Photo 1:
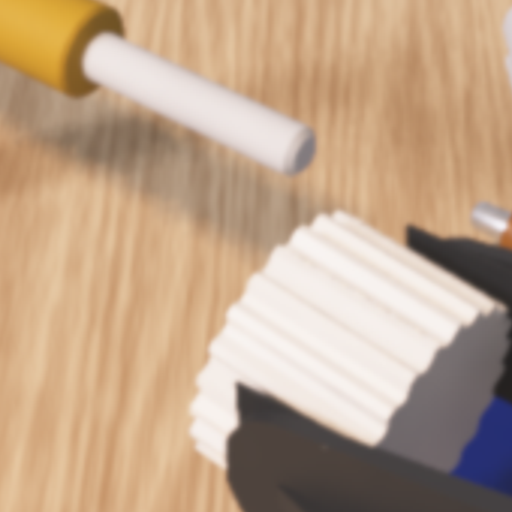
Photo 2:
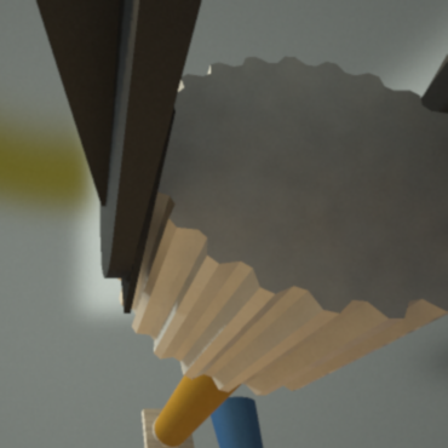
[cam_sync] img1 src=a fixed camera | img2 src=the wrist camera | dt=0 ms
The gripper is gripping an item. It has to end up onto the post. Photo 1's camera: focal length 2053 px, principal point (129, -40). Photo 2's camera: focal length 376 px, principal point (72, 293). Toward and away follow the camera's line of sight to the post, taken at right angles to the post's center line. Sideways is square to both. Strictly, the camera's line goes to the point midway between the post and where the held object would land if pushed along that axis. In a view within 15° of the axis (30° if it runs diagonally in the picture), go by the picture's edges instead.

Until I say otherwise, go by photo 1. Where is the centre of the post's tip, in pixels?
(305, 154)

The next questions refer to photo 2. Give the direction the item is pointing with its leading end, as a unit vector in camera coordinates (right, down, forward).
[0.00, 0.49, 0.87]

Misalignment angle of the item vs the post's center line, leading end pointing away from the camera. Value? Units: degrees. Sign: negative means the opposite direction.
5

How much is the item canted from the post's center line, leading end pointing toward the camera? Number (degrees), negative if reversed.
-5

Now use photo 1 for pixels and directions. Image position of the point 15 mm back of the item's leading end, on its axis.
(377, 398)

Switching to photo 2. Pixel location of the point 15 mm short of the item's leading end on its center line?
(280, 211)

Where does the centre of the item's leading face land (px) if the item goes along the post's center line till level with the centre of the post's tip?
(210, 315)

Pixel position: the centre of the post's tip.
(299, 266)

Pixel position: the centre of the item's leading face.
(231, 279)

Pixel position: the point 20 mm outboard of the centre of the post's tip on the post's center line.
(369, 178)

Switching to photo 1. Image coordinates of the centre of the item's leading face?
(278, 333)

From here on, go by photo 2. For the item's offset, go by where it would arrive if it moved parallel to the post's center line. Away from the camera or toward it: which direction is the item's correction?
Away from the camera.

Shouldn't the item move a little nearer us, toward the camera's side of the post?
No

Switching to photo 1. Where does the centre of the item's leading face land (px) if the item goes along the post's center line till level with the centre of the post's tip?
(214, 299)

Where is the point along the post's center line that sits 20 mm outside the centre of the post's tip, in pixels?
(436, 218)

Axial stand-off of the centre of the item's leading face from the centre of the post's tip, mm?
10.0 mm

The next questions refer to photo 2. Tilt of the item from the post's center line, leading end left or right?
Left

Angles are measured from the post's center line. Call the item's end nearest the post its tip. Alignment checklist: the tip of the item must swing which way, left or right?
right

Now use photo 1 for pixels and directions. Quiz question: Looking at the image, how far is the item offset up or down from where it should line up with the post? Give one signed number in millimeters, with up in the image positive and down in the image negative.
-21.6 mm
